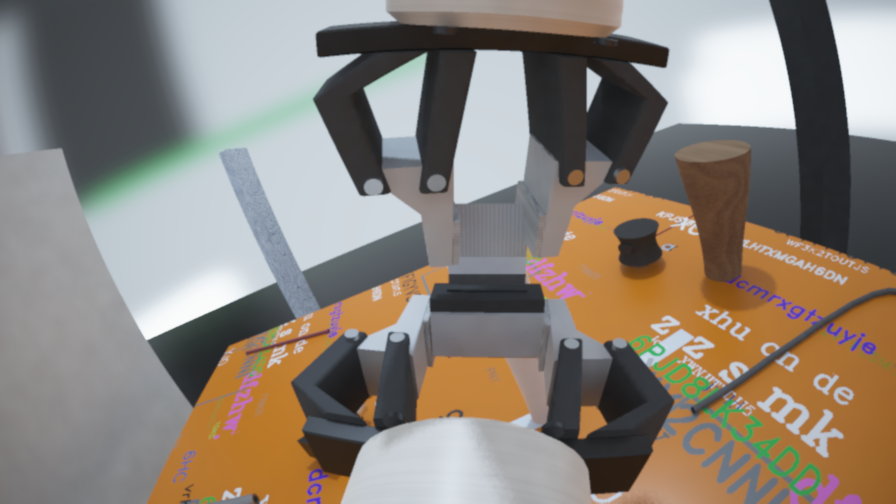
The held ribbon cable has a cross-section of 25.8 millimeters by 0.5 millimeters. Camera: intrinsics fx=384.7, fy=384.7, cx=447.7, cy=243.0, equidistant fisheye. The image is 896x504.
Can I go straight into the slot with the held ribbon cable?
Yes. It's lined up and straight, so slide it straight in.

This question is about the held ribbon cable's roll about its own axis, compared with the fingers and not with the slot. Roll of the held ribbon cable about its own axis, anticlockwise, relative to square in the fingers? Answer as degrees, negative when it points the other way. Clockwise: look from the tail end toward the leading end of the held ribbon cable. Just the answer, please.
-14.1
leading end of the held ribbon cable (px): [487, 284]
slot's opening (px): [487, 290]
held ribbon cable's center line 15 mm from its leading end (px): [487, 242]
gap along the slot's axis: 2.4 mm
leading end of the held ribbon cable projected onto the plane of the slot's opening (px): [487, 290]
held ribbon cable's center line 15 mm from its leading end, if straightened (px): [487, 242]
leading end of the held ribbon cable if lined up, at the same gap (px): [487, 284]
